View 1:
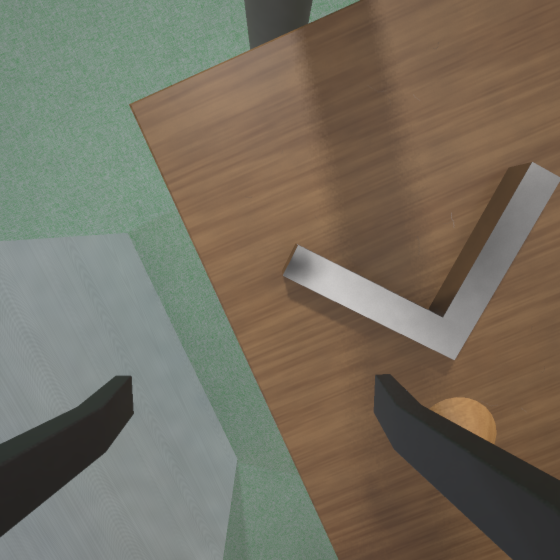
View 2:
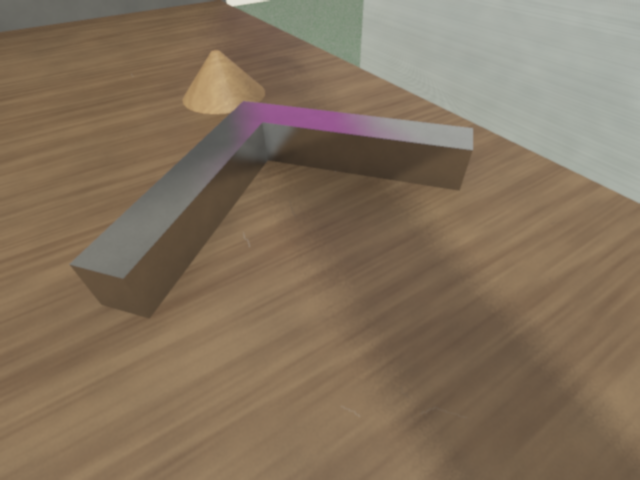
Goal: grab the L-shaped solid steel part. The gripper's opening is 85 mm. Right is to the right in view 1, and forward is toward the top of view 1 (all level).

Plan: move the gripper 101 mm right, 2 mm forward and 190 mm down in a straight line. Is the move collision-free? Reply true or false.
false
